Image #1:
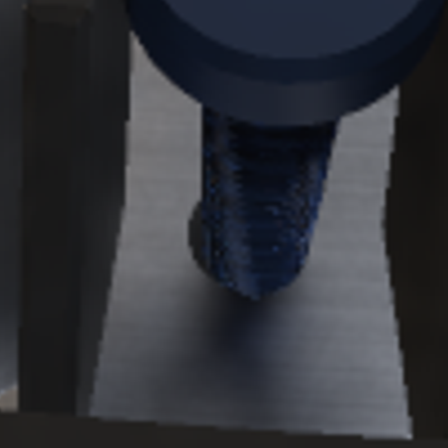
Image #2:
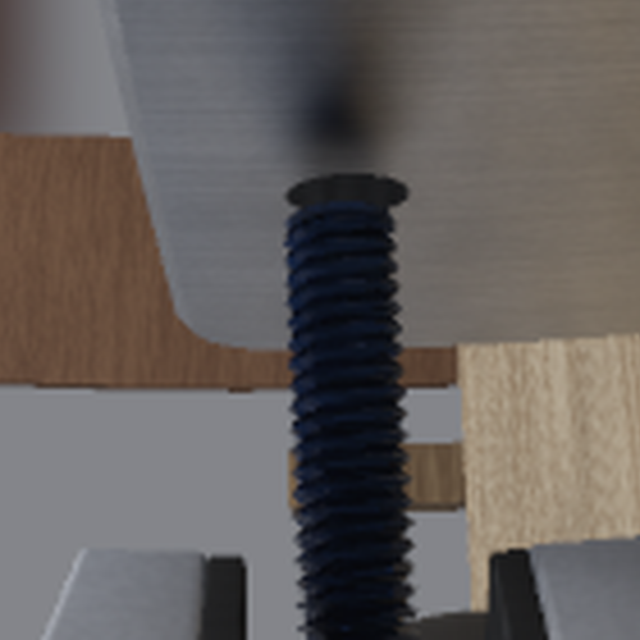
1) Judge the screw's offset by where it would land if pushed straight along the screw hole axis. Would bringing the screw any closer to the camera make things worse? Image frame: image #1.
Yes
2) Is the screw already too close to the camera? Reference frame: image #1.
Yes
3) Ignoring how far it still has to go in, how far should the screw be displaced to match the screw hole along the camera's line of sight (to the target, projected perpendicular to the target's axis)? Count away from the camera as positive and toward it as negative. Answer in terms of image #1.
+1.8 mm
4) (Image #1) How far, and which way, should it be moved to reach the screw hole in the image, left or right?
0.9 mm left
